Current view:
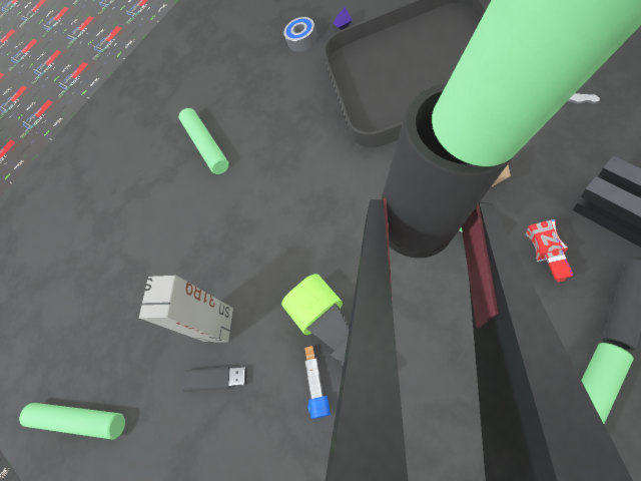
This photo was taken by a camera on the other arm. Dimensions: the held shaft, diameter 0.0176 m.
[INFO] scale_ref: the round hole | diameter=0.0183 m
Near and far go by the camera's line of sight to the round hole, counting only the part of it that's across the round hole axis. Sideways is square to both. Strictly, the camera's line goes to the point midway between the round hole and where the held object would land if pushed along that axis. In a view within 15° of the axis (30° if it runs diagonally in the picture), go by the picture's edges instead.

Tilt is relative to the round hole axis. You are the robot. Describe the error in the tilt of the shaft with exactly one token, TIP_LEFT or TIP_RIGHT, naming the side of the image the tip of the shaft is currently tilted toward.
TIP_LEFT
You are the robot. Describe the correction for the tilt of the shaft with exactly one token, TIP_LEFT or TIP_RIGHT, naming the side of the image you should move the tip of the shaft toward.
TIP_RIGHT
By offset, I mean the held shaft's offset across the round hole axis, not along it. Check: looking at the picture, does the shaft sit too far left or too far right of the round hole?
Too far right
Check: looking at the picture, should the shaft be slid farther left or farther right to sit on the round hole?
Farther left
